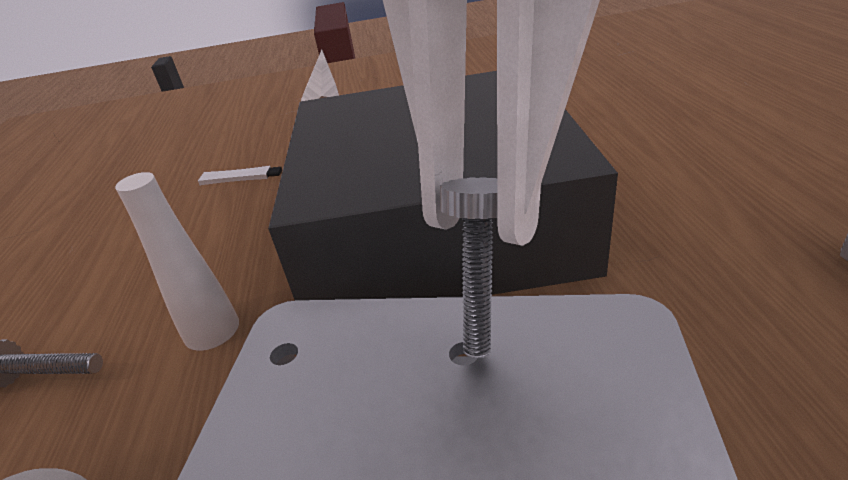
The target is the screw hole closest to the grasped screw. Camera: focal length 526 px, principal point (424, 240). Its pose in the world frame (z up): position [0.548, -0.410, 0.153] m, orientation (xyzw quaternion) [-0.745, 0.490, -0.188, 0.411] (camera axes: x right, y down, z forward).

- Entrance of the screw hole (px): (463, 353)
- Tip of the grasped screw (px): (476, 351)
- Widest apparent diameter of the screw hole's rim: 30 px
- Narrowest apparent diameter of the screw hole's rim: 23 px
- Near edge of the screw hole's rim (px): (465, 365)
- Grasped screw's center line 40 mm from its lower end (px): (477, 215)
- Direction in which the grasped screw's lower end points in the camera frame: [0.03, 0.95, 0.32]
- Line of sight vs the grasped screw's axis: 60°
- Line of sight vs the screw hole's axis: 41°
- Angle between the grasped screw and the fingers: 0°
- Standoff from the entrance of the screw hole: 3.6 mm
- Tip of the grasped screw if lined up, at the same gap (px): (462, 345)
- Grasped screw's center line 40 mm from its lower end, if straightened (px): (466, 238)
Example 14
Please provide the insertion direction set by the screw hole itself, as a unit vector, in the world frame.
[0.00, 0.00, -1.00]
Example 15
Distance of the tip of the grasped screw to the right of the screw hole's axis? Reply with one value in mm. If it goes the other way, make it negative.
3.7
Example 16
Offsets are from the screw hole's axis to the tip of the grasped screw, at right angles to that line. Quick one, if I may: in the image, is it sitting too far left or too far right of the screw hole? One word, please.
right
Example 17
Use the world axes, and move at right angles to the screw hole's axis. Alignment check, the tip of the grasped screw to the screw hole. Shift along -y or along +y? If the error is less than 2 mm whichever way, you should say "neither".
+y
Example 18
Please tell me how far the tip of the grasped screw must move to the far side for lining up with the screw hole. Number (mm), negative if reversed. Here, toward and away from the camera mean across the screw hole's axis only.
2.8
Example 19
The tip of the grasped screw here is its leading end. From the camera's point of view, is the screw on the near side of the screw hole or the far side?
The near side.
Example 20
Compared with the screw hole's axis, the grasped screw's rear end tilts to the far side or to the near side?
Far side
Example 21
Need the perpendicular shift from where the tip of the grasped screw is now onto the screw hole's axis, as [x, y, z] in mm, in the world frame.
[0.8, 4.6, 0.0]
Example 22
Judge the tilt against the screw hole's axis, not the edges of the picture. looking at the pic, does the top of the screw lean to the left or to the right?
right
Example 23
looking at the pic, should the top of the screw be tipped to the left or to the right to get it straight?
left
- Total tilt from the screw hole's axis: 19°
